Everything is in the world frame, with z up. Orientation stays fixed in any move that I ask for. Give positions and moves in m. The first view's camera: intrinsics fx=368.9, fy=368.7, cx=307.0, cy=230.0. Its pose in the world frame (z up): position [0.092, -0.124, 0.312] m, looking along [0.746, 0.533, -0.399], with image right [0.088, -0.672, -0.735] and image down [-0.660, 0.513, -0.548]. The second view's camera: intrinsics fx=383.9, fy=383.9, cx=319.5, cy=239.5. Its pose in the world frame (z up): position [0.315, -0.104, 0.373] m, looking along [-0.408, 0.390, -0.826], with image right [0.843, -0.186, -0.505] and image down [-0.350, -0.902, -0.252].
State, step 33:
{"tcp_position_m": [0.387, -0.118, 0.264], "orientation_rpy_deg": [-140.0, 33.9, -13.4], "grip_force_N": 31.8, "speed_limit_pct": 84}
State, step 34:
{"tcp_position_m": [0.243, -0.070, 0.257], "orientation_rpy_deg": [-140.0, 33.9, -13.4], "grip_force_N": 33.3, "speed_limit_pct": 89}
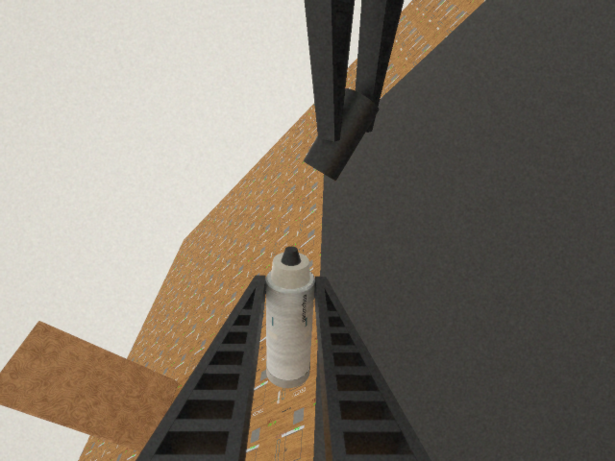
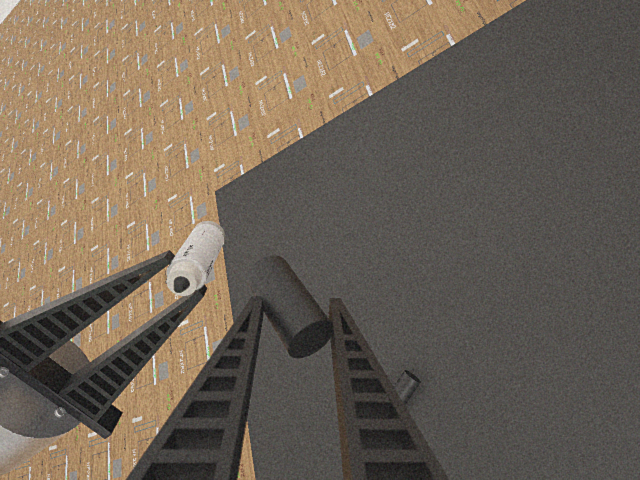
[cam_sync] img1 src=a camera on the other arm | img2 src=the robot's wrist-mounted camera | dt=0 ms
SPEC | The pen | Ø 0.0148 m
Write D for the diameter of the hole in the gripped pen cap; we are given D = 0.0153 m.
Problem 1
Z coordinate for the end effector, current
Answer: 0.257
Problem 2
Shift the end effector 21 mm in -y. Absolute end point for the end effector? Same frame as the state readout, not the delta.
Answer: [0.243, -0.091, 0.257]
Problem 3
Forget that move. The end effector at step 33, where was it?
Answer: [0.387, -0.118, 0.264]
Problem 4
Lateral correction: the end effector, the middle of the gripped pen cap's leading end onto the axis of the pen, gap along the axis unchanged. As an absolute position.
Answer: [0.201, -0.074, 0.270]
